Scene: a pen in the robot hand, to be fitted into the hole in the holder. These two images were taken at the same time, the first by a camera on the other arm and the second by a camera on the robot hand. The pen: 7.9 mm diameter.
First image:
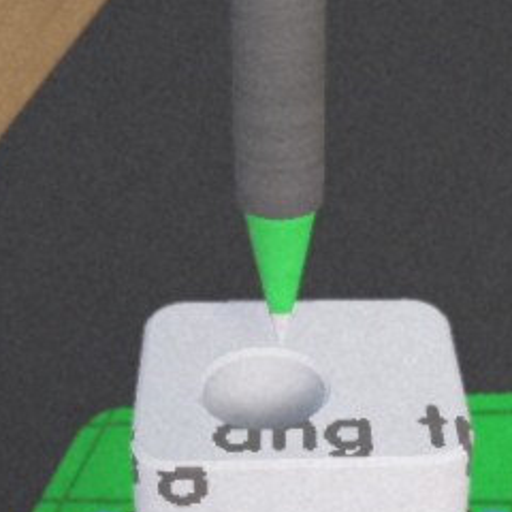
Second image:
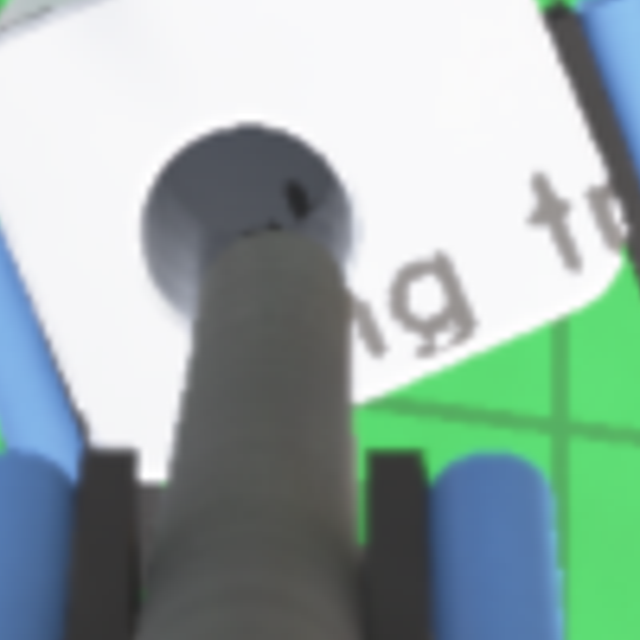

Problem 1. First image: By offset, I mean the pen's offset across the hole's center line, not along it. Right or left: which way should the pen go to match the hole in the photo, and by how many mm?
Left, 2 mm

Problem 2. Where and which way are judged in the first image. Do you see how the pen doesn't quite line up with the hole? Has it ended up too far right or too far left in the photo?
It's ended up too far right.

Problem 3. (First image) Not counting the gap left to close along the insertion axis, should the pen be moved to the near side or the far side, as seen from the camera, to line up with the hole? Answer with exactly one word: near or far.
far

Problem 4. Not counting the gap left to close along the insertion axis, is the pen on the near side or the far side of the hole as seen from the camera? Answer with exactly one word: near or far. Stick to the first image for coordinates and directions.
near

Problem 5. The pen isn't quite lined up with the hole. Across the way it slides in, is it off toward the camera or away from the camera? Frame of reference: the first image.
toward
